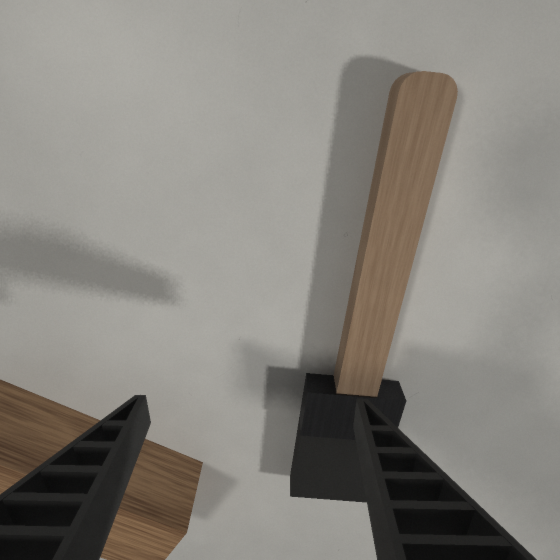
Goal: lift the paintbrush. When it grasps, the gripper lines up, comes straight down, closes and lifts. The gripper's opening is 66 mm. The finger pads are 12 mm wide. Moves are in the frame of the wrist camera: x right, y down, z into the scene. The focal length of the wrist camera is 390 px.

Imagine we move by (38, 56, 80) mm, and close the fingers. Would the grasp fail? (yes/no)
no

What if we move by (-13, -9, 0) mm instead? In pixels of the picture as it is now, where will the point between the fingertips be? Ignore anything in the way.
(210, 383)

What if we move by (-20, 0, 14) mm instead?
(196, 397)
